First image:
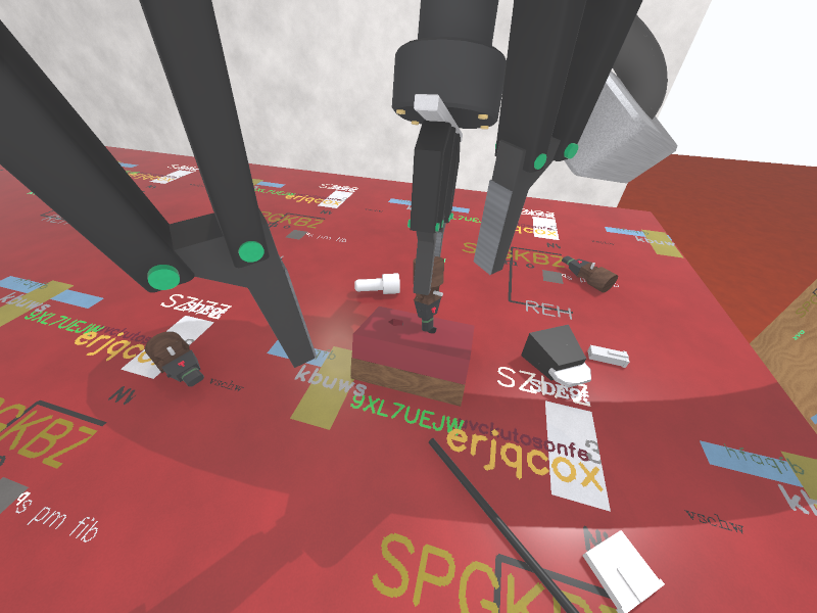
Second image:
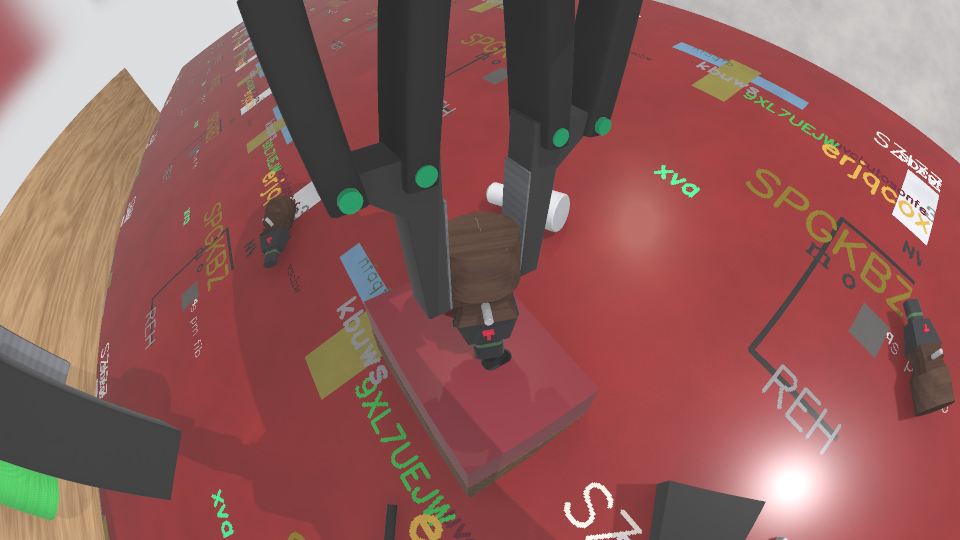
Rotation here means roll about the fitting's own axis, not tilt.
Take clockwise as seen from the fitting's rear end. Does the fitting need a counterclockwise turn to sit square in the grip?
yes
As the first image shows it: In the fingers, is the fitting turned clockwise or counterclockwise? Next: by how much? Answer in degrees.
24° clockwise
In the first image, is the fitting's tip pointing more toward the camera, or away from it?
away
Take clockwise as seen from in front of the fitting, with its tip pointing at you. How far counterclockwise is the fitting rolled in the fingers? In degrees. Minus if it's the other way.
24
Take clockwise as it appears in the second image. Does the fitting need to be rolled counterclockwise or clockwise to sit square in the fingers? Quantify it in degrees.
24° counterclockwise
